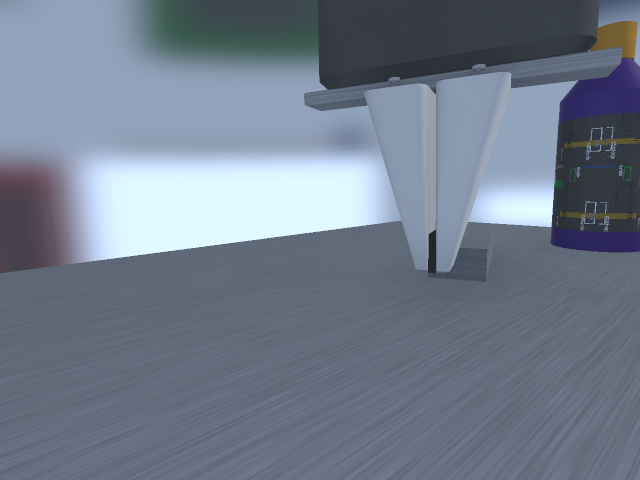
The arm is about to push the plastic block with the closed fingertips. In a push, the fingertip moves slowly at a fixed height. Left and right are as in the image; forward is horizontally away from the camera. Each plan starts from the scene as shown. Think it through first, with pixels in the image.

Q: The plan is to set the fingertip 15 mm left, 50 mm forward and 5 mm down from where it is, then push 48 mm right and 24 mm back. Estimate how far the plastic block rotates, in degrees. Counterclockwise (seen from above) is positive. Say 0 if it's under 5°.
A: Center of mass: [464, 250]
Path: [385, 260] to [480, 267]
Looking along the push, its line passes 42 mm right of the center of mass.
Pushing on the right turns it counterclockwise.
Answer: 36

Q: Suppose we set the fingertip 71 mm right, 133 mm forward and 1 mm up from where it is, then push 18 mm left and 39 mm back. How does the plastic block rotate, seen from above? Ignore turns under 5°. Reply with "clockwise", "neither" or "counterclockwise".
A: Center of mass: [464, 250]
Path: [472, 230] to [468, 237]
The line of the push goes through the center of mass.
That leaves almost no lever to turn it.
Answer: neither

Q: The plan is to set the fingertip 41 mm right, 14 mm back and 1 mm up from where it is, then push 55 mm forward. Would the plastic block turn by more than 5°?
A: Center of mass: [464, 250]
Path: [538, 273] to [484, 251]
The line of the push goes through the center of mass.
The fingertip meets that side 63° from head-on, so it slides along it, and the force ends up left of the center of mass.
That turns it clockwise.
Answer: Yes

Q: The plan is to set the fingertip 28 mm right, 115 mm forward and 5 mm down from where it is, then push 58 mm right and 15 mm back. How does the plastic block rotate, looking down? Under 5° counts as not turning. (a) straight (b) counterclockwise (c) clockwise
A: Center of mass: [464, 250]
Path: [426, 241] to [511, 242]
Looking along the push, its line passes 41 mm left of the center of mass.
Pushing on the left turns it clockwise.
Answer: c

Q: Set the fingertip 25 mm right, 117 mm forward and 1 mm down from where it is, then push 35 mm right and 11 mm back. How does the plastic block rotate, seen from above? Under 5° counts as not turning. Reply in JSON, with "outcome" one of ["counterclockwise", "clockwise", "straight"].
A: Center of mass: [464, 250]
Path: [421, 236] to [473, 236]
Looking along the push, its line passes 41 mm left of the center of mass.
Pushing on the left turns it clockwise.
Answer: {"outcome": "clockwise"}

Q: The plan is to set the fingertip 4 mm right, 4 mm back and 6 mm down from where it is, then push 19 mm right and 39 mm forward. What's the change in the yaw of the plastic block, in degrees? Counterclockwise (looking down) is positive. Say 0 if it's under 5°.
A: Center of mass: [464, 250]
Path: [445, 283] to [457, 265]
The line of the push goes through the center of mass.
That leaves almost no lever to turn it.
Answer: 0

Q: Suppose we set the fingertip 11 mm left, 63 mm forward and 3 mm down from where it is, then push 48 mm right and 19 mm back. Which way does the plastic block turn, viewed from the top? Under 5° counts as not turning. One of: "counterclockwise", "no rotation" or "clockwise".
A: Center of mass: [464, 250]
Path: [387, 252] to [473, 256]
Looking along the push, its line passes 25 mm right of the center of mass.
Pushing on the right turns it counterclockwise.
Answer: counterclockwise

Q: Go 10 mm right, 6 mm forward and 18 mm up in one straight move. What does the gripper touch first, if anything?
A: Path of the gripper's tip: [434, 269] to [453, 229]
Height above the table: 13 mm to 32 mm
Nothing is in the way.
Answer: Nothing
